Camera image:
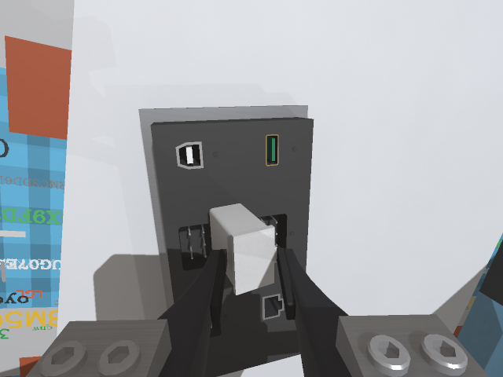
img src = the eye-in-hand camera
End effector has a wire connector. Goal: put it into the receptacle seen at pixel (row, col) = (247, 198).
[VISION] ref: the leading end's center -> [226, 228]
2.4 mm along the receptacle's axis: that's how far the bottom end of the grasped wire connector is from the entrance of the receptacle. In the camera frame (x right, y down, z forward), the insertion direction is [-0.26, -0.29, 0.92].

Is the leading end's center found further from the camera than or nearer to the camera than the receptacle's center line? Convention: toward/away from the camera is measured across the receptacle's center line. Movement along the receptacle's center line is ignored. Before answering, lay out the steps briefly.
Leading end at [226, 228], receptacle at [198, 247]
Gap along the axis ≈ 2.4 mm
Pushed straight in, it lands at [225, 225]
Its miss has a component of 12.7 px nearer to the camera
Scale that way ≈ 2.03 px/mm
Offset = 12.7 / 2.03 = 6.3 mm
Final answer: nearer

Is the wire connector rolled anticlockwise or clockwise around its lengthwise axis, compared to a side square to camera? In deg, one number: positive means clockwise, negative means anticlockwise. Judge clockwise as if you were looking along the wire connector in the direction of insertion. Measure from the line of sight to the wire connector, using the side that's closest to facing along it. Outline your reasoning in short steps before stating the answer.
Across its leading end, its midline runs from [210, 231] to [242, 224]
Square to the camera, that would run from [213, 239] to [239, 217]
So it's rolled about 33° clockwise
Final answer: 33

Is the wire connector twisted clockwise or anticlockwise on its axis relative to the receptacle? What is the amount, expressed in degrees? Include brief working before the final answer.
Across its leading end, its midline runs from [210, 231] to [242, 224]
Matched to the receptacle, that would run from [210, 231] to [242, 224]
So it's rolled about 0°
Final answer: 0°

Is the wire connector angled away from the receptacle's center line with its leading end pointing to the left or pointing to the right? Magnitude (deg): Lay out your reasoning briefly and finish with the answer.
Leading end at [226, 228]
20 mm back along its center line: [245, 250]
If it were straight, that would be at [236, 251]
The difference has a component of 9.3 px to the right
At about 2.75 px/mm, that's 9.3 / 2.75 = 3.4 mm
Its tail end leans asin(3.4 / 20) = 10° that way, so its leading end points to the left
Final answer: left, 10°

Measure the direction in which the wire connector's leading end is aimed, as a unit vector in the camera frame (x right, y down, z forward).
[-0.42, -0.28, 0.86]
